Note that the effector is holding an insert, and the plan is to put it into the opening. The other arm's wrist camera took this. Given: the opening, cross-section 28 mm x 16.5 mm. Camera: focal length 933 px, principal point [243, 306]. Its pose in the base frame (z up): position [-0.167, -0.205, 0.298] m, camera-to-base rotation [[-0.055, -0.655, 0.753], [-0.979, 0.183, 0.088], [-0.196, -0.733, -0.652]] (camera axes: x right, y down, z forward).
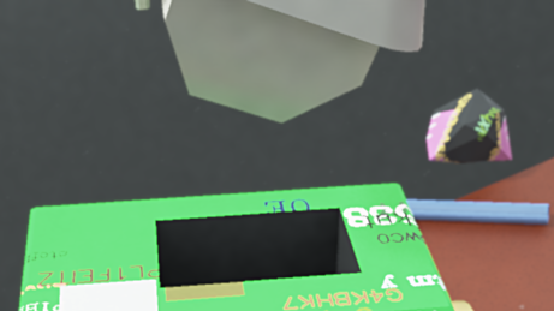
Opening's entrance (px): [254, 245]
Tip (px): [233, 97]
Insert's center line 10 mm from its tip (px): [261, 27]
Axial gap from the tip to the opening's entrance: 21.4 mm
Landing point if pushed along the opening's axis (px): [235, 230]
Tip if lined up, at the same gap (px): [254, 111]
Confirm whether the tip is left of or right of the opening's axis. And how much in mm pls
2.7 mm left
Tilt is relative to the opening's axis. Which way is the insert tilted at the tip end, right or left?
Left
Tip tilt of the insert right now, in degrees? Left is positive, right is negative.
+21°
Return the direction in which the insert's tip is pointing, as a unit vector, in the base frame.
[-0.09, 0.54, -0.84]
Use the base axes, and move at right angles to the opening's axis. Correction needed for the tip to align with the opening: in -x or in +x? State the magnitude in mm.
4.0 mm -x
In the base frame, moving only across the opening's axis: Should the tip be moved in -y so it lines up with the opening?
Yes
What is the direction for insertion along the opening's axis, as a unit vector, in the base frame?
[-0.02, 0.19, -0.98]
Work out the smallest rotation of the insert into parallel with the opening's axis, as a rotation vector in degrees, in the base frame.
[-22, -4, 0]
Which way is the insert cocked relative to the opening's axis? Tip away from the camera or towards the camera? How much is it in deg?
6° towards
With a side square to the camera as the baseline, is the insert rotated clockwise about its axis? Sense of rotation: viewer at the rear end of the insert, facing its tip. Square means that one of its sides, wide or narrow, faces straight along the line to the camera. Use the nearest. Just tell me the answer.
No
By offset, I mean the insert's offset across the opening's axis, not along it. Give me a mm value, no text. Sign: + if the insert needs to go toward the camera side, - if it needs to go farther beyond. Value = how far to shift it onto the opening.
3.9
